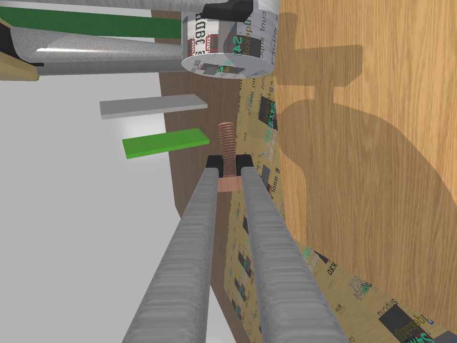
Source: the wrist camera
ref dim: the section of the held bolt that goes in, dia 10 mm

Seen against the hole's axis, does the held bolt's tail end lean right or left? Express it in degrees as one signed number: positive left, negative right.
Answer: -8
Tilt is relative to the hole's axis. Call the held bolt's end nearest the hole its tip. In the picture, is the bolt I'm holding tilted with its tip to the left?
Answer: Yes
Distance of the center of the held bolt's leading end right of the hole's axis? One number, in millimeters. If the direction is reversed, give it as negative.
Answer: 0.1
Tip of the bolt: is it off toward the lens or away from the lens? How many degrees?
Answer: Away from the lens, 11°
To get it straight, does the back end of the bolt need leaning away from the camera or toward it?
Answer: Away from the camera
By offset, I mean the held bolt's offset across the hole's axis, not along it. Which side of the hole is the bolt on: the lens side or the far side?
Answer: the far side
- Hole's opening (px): (227, 69)
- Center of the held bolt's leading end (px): (225, 123)
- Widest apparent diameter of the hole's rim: 18 px
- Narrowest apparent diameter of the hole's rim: 5 px
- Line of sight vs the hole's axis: 77 deg
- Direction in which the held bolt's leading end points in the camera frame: [-0.10, -0.99, -0.03]
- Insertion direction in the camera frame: [0.04, -0.98, -0.22]
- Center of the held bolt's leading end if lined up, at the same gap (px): (225, 123)
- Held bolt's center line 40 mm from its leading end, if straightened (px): (223, 185)
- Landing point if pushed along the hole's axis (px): (227, 71)
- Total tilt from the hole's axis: 14 deg
